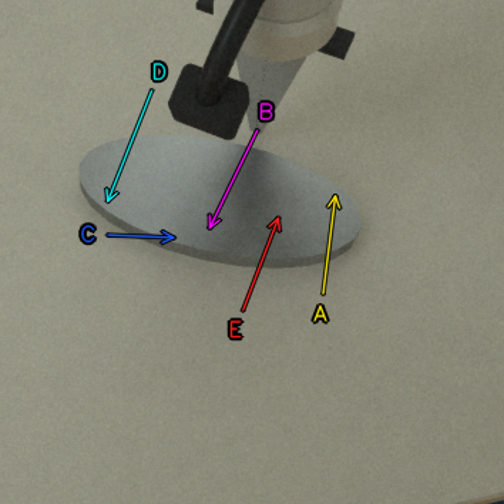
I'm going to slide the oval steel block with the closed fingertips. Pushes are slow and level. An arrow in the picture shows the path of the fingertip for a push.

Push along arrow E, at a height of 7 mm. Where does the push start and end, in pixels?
From (242, 310) to (278, 218)

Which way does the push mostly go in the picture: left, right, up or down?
up

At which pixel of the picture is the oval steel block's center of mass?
(216, 199)

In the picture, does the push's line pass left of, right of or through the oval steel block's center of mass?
Right of it

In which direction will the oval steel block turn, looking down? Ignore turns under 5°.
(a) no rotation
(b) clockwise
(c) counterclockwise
c
